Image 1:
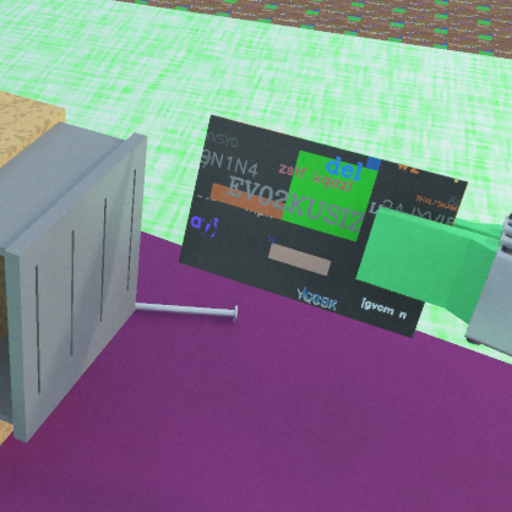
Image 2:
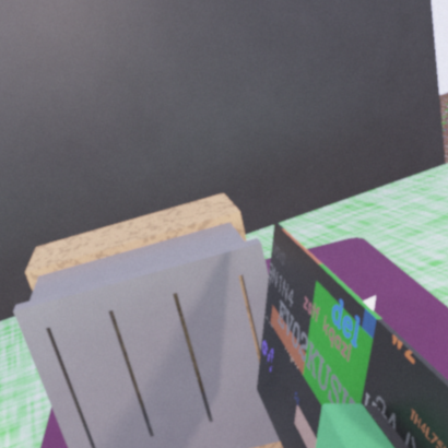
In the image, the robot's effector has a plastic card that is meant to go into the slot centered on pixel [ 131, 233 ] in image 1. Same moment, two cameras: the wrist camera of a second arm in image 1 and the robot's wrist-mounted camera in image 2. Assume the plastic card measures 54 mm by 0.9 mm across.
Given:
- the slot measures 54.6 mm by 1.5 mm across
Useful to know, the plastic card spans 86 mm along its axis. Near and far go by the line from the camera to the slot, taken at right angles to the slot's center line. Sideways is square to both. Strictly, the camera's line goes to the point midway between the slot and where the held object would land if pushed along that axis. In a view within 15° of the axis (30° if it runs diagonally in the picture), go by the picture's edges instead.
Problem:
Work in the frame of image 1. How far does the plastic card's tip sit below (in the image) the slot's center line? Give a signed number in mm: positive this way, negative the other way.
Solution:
-21.4
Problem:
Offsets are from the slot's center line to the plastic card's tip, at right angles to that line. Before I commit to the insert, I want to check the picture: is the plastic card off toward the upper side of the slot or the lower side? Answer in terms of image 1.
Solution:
It's off toward the upper side in the picture.
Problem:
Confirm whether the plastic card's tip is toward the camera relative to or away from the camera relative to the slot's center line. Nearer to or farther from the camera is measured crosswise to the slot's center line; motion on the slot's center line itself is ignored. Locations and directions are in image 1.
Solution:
toward
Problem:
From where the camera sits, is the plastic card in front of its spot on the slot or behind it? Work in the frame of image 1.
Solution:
in front
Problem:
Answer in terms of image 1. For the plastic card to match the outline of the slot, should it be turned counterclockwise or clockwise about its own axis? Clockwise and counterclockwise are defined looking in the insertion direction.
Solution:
counterclockwise
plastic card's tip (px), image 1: (194, 190)
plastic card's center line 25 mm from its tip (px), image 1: (260, 210)
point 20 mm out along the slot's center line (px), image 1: (179, 249)
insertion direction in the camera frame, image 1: [-0.89, -0.33, 0.32]
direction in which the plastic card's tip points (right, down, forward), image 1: [-0.89, -0.33, 0.32]
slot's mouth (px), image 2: (256, 344)
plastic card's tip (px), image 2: (266, 310)
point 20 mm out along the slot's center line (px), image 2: (273, 376)
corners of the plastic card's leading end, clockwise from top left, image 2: (273, 226), (276, 226), (259, 385), (256, 385)
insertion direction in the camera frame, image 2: [0.00, -0.33, 0.94]
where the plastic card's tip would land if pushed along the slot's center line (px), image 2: (247, 280)
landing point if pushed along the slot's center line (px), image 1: (137, 174)
